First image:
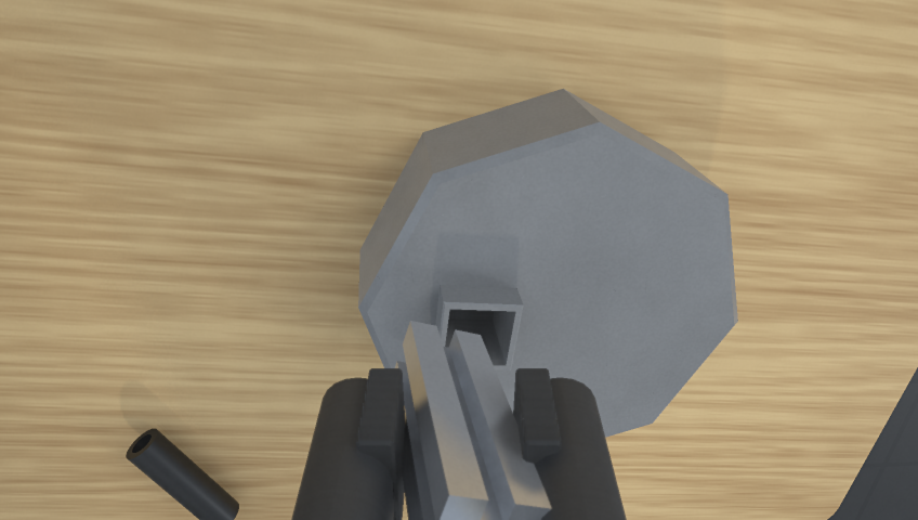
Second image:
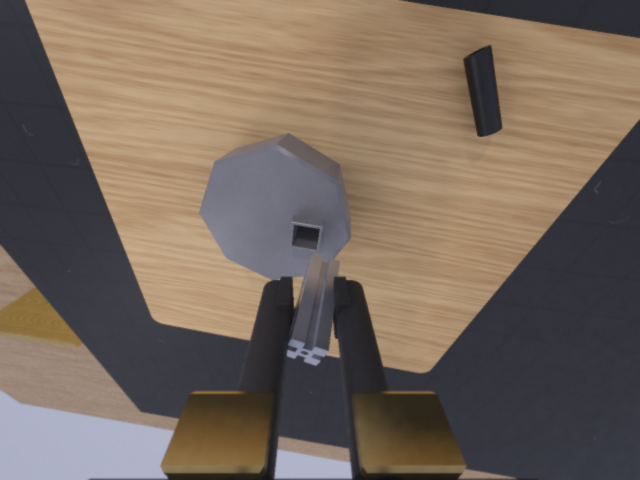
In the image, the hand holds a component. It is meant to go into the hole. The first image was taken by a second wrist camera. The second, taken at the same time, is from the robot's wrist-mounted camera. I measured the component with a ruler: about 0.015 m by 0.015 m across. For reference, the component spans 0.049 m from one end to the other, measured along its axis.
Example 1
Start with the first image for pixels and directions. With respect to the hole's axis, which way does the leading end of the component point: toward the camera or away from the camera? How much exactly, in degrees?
5° away
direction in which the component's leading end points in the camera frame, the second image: [0.17, -0.62, 0.77]
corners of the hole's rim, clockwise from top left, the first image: (449, 309), (516, 311), (506, 365), (442, 364)
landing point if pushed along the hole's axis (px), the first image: (428, 317)
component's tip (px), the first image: (435, 359)
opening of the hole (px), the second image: (305, 237)
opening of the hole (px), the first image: (478, 338)
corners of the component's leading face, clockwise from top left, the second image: (313, 251), (340, 261), (330, 277), (305, 269)
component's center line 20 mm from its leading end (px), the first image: (450, 418)
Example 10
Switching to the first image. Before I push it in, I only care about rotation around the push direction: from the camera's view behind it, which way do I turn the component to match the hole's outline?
Counterclockwise
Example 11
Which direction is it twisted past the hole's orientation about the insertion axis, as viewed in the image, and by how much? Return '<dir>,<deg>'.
clockwise,12
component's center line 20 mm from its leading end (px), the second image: (316, 294)
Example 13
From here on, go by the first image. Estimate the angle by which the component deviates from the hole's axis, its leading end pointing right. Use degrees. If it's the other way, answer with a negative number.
-4
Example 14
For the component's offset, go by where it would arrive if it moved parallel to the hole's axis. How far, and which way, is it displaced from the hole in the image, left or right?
10.3 mm left
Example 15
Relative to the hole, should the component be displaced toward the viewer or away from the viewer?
Away from the viewer
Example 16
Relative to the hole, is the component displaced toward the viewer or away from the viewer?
Toward the viewer
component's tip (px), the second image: (322, 265)
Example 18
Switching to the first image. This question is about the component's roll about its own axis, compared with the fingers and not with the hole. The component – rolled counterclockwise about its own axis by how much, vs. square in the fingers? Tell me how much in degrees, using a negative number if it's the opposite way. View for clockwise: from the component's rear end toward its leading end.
-18
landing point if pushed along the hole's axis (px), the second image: (324, 248)
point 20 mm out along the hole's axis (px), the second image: (299, 258)
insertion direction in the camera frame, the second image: [0.12, -0.55, 0.82]
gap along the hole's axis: 15.9 mm
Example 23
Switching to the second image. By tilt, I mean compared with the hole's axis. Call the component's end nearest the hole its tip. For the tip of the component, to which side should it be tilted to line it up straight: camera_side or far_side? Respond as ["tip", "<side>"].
["tip", "far_side"]
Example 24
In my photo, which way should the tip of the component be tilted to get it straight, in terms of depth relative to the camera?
Away from the camera
